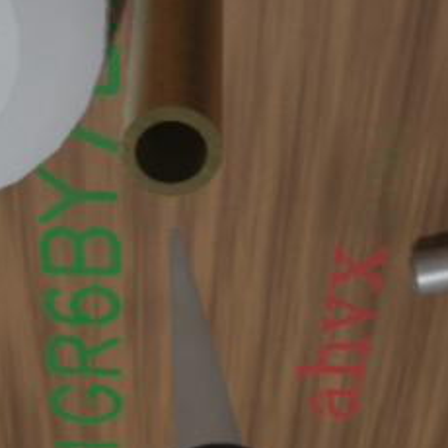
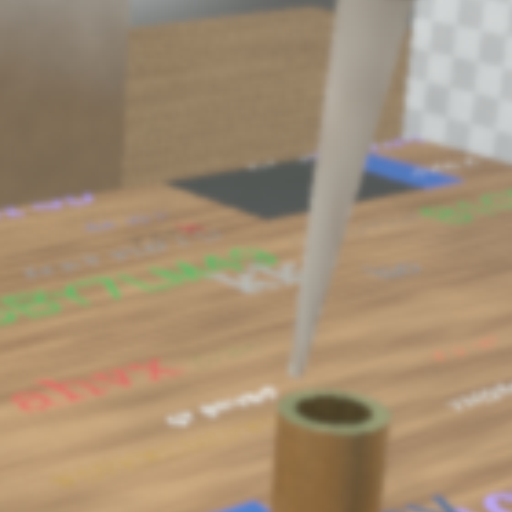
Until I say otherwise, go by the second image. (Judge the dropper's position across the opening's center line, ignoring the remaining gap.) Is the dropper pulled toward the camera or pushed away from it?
pulled
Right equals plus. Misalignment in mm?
-4.6 mm
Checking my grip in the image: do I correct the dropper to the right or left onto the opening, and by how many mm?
Right, 4.6 mm
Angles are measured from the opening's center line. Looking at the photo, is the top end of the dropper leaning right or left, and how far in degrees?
Right, 7°
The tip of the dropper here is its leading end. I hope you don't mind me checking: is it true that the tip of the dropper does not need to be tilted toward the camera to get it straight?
No
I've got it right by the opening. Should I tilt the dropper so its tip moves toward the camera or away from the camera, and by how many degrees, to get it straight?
Tip toward the camera, 2°
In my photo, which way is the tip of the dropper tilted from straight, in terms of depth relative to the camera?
Away from the camera
